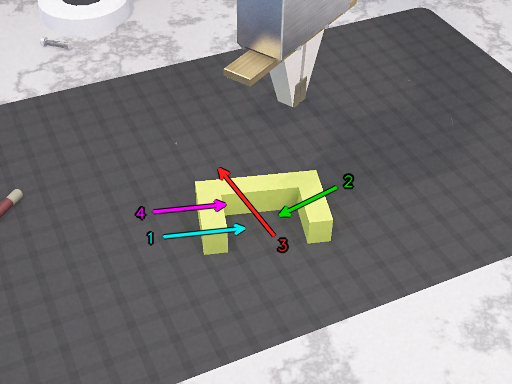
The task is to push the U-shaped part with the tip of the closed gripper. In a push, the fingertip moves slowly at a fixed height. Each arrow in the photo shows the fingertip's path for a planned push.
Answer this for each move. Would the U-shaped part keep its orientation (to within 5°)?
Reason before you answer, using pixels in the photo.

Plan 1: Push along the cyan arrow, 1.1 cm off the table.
Center of mass: (260, 205)
Path: (164, 236) to (243, 228)
Looking along the push, its line passes 2.3 cm right of the center of mass.
Pushing on the right turns it counterclockwise.
Answer: No.
